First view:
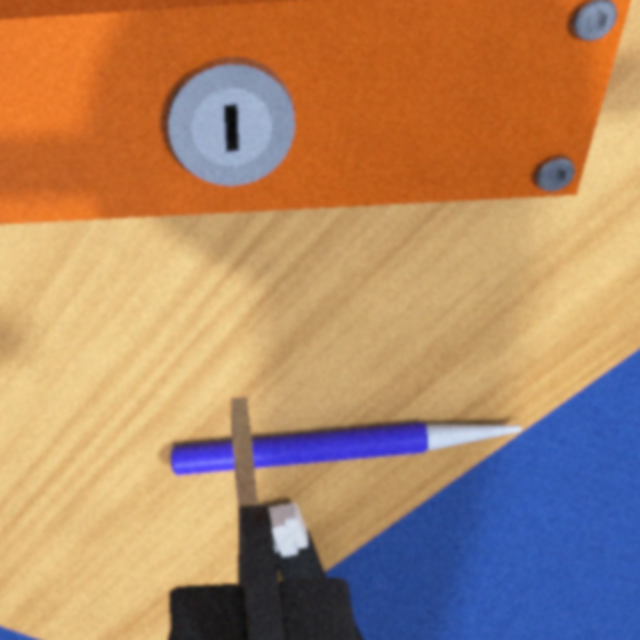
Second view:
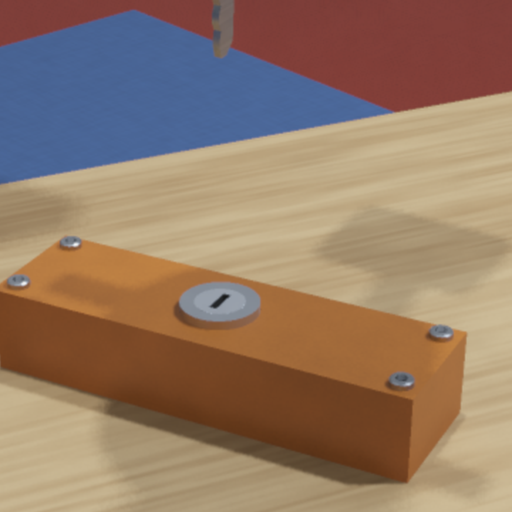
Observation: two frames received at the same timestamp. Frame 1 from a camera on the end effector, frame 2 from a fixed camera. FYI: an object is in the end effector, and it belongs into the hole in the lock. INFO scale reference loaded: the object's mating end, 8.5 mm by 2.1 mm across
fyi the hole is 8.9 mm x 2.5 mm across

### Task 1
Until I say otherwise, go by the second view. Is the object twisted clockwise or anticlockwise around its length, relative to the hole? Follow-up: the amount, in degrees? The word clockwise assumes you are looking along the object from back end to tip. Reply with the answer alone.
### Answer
clockwise, 2°
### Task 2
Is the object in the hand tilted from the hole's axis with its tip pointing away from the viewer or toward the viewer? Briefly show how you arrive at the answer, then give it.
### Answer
Tip at (220, 55)
10 mm back along its center line: (221, 18)
If it were straight, that would be at (220, 17)
The difference has a component of 0.7 px toward the viewer
At about 1.32 px/mm, that's 0.7 / 1.32 = 0.5 mm
Its back end leans asin(0.5 / 10) = 3° that way, so its tip points away from the viewer
Final answer: away
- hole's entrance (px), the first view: (231, 128)
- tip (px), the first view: (237, 403)
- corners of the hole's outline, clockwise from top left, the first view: (223, 104), (237, 103), (239, 151), (225, 151)
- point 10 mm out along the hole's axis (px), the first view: (231, 159)
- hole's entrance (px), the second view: (219, 301)
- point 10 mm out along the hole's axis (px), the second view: (219, 269)
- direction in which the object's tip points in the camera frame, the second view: [-0.03, 0.80, 0.60]
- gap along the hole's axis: 70.9 mm
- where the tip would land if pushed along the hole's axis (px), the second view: (223, 300)
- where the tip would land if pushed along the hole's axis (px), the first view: (235, 124)
